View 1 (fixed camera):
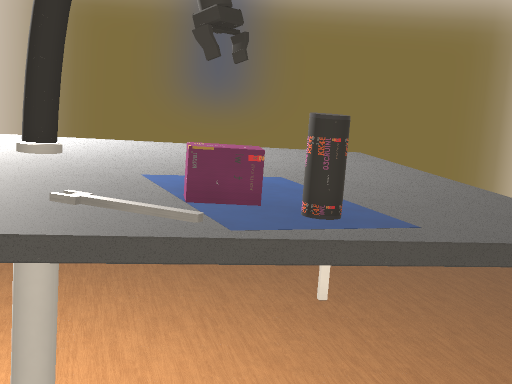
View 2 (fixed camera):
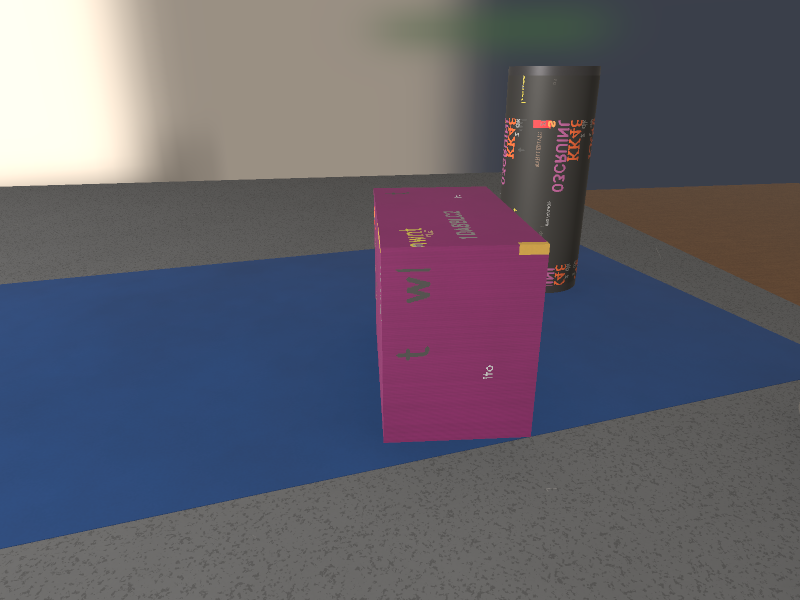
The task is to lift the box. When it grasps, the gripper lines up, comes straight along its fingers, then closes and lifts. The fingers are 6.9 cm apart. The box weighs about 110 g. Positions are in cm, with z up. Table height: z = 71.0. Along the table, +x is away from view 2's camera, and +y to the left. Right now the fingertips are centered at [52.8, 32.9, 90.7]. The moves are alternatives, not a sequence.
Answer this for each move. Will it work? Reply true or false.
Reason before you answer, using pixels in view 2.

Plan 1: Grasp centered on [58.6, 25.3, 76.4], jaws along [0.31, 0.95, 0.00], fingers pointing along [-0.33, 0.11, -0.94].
Open fingertips: [392, 224] and [521, 234]
Their height above the table: 5.4 cm
Way in: clear.
The fingers overlap it by 2.2 cm from their tips.
They meet a corner or a slope.
That's too steep for friction to hold.
Answer: false

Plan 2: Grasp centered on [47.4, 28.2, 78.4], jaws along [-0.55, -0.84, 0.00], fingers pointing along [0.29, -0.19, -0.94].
Open fingertips: [318, 242] and [495, 277]
Their height above the table: 7.4 cm
Way in: clear.
The fingers overlap it by 0.3 cm from their tips.
They meet a corner or a slope.
That's too steep for friction to hold.
Answer: false

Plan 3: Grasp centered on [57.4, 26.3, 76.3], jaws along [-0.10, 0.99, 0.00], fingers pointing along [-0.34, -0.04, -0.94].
Open fingertips: [368, 240] and [502, 236]
Their height above the table: 5.3 cm
Way in: clear.
The fingers overlap it by 2.6 cm from their tips.
Width at the pads: 5.7 cm
Once gripped, the pads press on it head-on.
Weight: about 110 g
Center of mass: [442, 296]
The pads can hold that.
Answer: true
